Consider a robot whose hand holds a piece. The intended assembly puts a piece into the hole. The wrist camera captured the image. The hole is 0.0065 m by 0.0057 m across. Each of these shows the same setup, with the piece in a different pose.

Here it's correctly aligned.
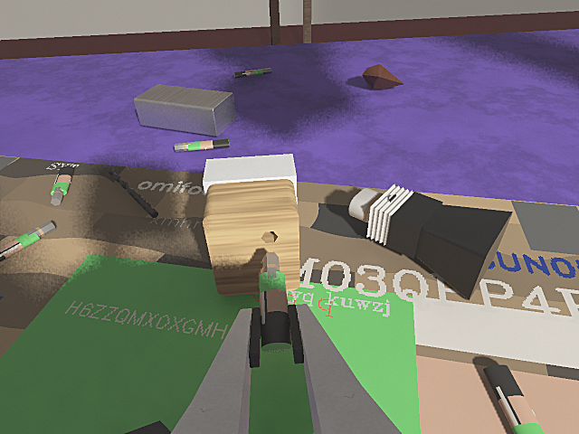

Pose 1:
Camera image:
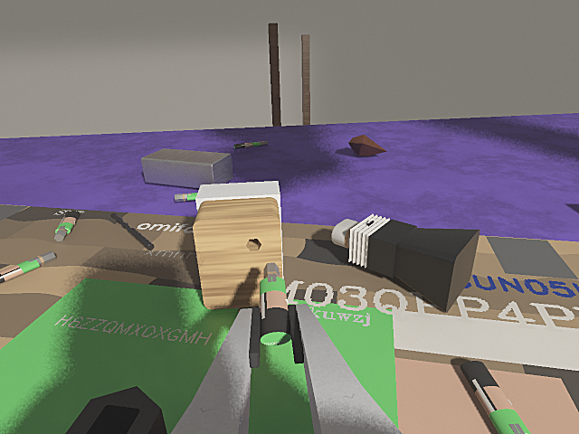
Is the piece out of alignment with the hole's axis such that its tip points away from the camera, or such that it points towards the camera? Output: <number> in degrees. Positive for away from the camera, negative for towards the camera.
0
